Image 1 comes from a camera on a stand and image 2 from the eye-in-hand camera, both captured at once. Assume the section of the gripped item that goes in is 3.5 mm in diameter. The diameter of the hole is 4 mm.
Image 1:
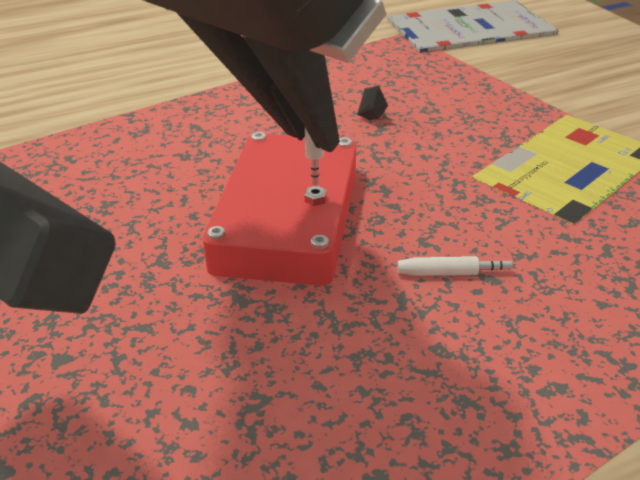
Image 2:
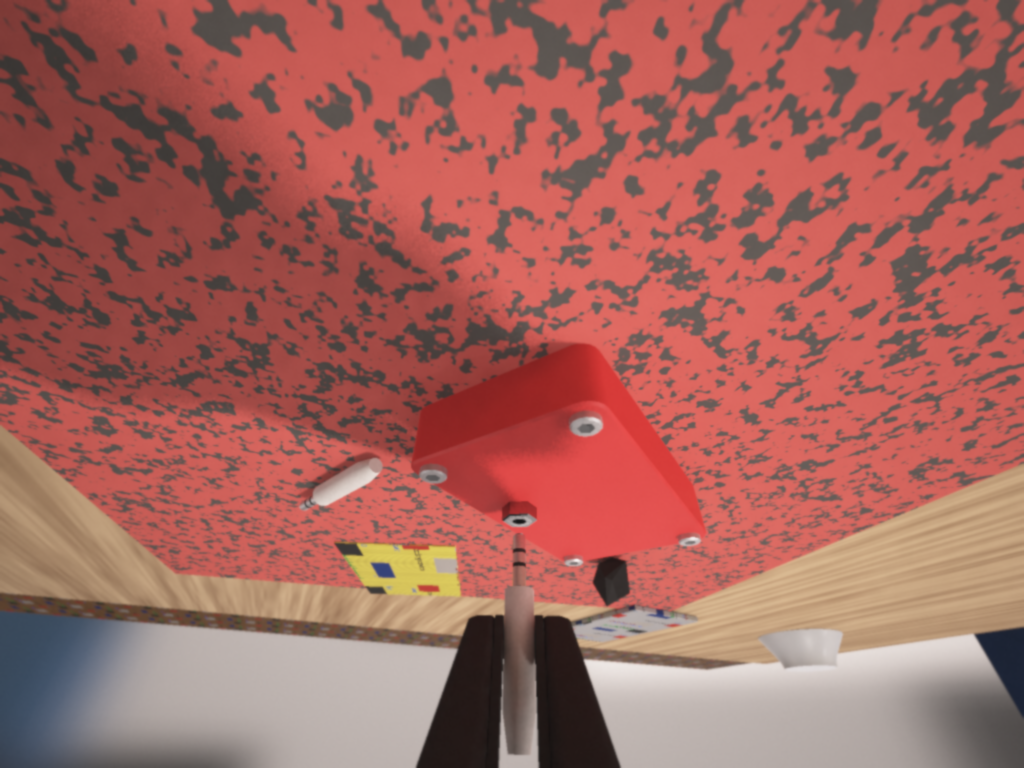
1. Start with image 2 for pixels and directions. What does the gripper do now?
It's lined up and straight, so guide it straight in.
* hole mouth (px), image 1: (315, 191)
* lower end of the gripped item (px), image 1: (315, 184)
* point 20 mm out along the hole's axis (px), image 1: (314, 149)
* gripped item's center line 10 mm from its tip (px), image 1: (314, 163)
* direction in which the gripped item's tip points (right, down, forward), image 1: [0.01, 0.79, 0.61]
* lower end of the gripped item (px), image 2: (519, 534)
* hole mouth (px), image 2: (519, 521)
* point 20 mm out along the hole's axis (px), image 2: (519, 599)
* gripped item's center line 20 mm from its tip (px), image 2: (519, 616)
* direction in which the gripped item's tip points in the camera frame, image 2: [0.01, -0.77, 0.64]
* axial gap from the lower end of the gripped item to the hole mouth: 4 mm
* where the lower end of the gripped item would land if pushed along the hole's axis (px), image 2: (519, 521)
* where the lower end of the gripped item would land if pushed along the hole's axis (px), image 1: (315, 191)
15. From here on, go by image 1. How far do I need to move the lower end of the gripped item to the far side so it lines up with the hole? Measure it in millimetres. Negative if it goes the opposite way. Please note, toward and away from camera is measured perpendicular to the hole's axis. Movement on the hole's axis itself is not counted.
0
